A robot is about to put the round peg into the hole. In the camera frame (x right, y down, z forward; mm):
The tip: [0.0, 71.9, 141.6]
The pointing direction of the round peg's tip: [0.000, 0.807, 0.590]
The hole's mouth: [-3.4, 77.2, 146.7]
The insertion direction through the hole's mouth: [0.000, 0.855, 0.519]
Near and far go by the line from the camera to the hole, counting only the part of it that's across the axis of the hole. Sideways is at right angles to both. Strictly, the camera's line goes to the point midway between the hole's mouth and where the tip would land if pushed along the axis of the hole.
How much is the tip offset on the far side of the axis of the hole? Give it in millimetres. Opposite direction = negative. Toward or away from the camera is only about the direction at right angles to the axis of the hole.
-2
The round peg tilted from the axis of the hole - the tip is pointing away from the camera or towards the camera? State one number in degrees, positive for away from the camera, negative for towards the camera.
5
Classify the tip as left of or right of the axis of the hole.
Right
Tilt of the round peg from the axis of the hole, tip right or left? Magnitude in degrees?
0 degrees
